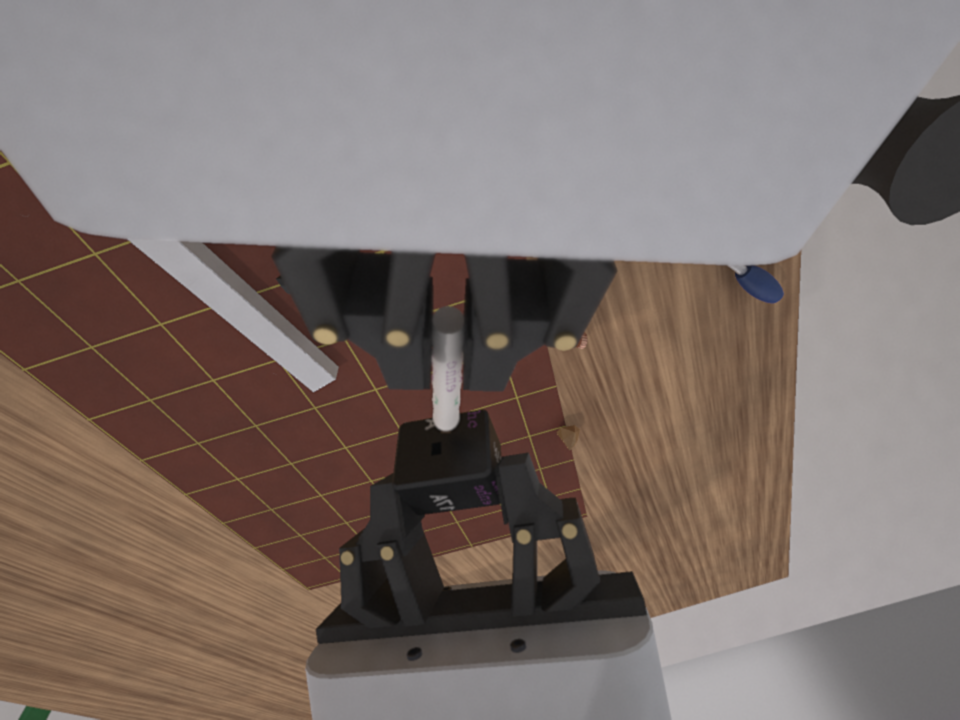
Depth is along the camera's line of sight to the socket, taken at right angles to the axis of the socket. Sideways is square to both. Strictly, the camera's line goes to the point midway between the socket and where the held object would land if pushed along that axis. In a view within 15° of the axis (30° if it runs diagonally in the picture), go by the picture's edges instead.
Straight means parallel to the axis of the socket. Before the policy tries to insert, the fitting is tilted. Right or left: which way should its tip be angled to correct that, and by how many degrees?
Right, 15 degrees
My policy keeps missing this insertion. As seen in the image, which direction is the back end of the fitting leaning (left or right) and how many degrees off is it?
Right, 15 degrees
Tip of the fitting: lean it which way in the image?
Right
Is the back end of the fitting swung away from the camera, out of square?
No
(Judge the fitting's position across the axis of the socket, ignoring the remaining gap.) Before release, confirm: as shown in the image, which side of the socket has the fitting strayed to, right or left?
Right
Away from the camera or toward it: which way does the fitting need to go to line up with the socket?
toward
